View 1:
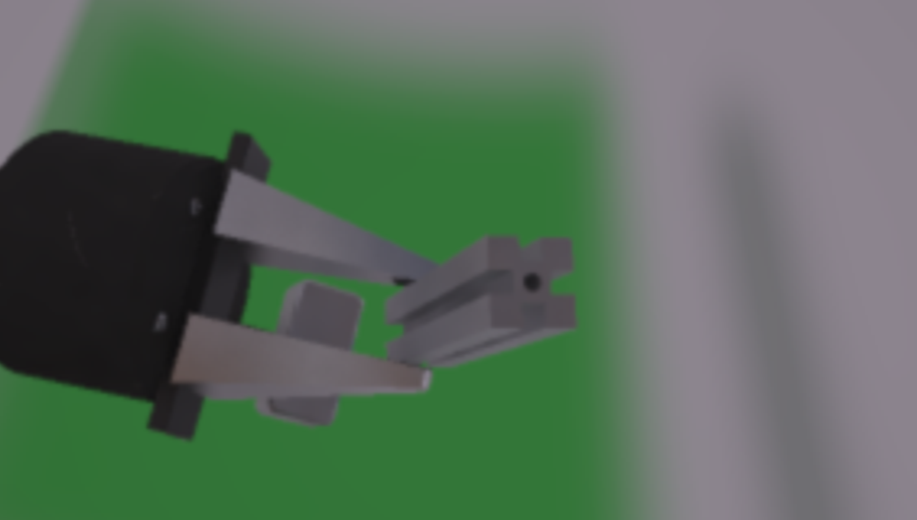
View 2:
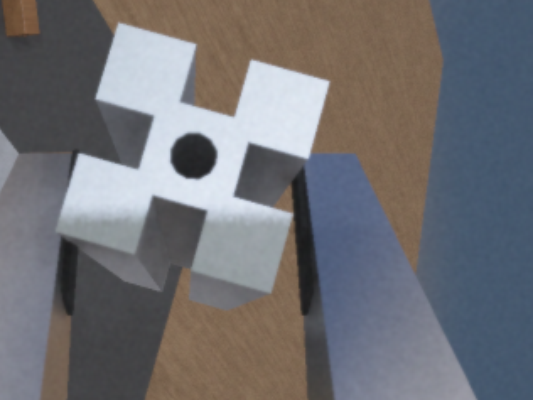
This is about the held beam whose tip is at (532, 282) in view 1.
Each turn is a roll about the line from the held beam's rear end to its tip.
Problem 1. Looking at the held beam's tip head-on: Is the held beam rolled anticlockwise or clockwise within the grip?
Anticlockwise
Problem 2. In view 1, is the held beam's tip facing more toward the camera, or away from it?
Toward
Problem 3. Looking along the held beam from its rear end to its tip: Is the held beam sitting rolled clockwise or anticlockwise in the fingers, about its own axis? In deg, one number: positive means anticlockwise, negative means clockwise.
-16
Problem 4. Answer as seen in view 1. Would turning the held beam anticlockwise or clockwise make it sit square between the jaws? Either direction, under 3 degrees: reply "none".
Clockwise
